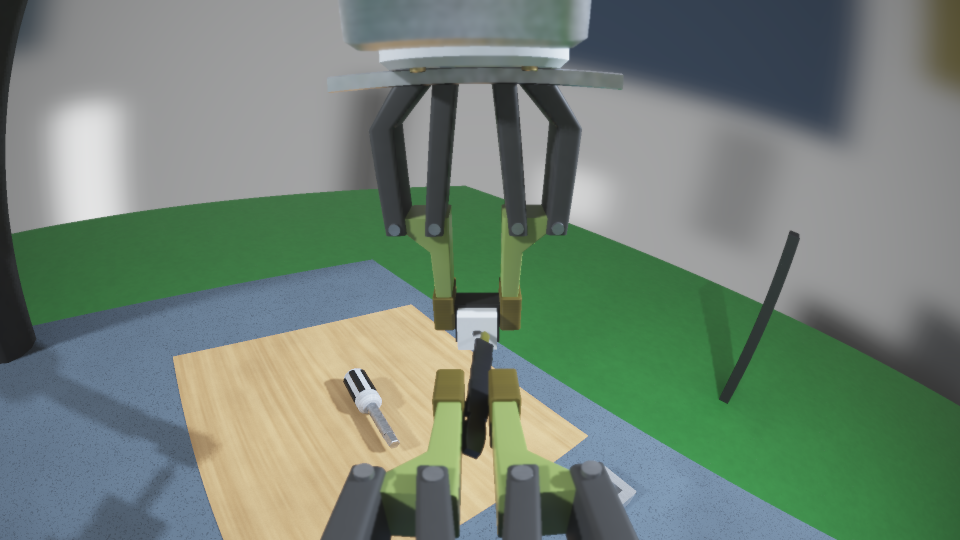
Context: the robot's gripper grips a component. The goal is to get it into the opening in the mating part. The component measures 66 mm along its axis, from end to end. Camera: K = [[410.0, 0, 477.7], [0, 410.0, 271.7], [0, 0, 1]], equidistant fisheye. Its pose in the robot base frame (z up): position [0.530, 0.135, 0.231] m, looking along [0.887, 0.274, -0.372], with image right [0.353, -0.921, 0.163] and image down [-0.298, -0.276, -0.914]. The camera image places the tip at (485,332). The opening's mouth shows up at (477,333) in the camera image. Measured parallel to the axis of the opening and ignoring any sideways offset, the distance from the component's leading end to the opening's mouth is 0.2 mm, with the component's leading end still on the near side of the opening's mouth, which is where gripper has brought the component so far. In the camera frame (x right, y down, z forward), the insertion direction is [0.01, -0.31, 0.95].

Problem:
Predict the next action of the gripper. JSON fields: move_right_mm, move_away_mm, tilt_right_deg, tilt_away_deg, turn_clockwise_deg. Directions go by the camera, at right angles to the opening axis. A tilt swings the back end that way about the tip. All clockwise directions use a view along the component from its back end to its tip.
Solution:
{"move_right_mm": -3.3, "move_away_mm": 0.7, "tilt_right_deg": 4, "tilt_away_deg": -4, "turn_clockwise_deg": -28}
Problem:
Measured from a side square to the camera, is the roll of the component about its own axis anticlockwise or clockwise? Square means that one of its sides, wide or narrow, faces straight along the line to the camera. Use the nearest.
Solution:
Clockwise
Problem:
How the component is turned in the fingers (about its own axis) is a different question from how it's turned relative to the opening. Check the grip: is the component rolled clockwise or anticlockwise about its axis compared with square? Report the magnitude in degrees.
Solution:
Hard to tell from this view: probably between 53° clockwise and 24° clockwise. I'd look again from closer, or from another side.
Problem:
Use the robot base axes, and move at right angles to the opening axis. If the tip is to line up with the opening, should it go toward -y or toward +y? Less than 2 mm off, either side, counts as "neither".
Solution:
+y
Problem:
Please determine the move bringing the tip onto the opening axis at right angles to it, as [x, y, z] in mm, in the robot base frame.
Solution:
[-1.1, 2.9, -1.2]
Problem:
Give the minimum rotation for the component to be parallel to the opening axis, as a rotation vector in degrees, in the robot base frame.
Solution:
[-1, 4, 3]
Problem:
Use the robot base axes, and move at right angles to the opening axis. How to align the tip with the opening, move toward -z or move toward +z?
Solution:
-z
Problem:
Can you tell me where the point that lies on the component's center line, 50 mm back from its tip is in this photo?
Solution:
(476,415)
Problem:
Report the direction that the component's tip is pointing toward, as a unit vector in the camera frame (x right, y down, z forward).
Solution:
[0.07, -0.37, 0.93]
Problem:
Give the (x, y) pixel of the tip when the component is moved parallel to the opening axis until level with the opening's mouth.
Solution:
(485,332)
